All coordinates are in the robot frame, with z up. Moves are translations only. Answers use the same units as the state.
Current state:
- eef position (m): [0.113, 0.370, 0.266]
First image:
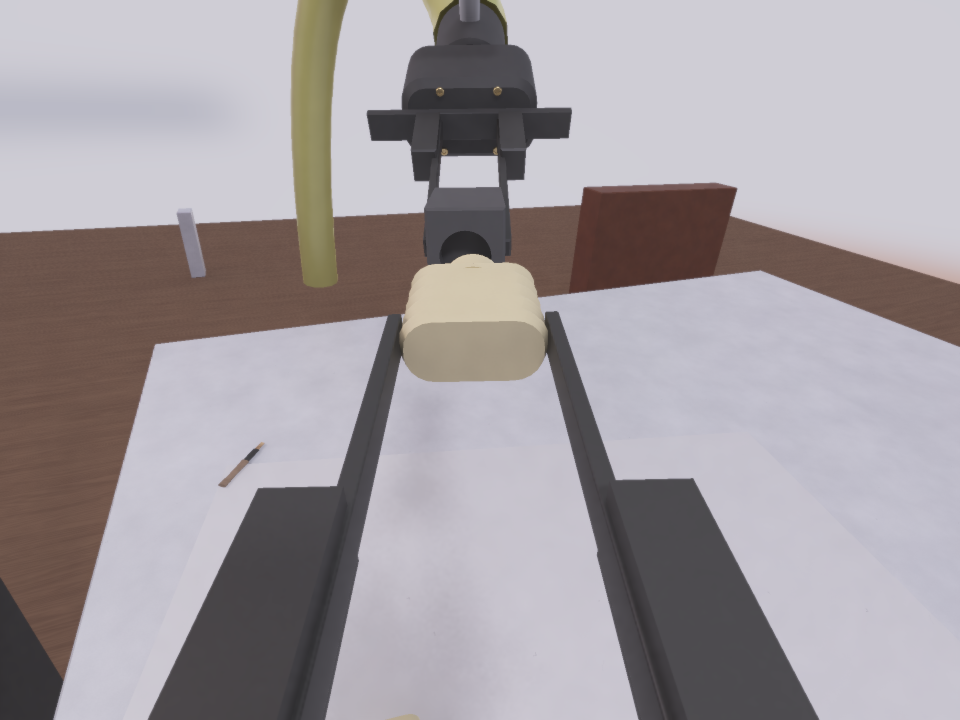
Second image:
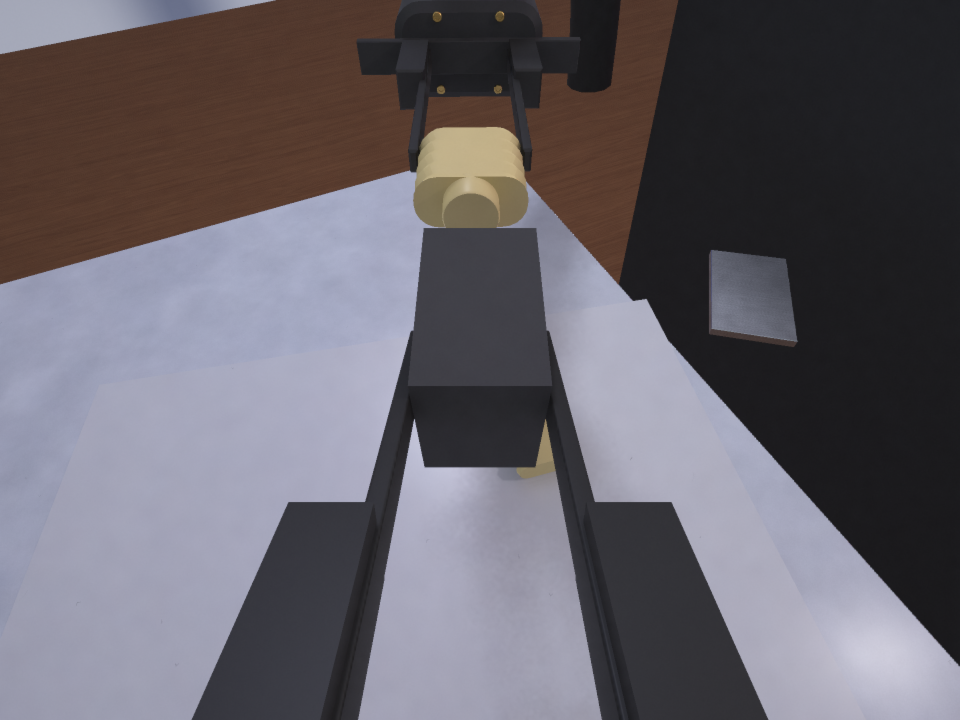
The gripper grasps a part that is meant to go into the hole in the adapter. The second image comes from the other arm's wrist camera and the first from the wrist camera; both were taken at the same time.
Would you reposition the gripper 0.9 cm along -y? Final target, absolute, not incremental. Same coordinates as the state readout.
[0.113, 0.361, 0.266]
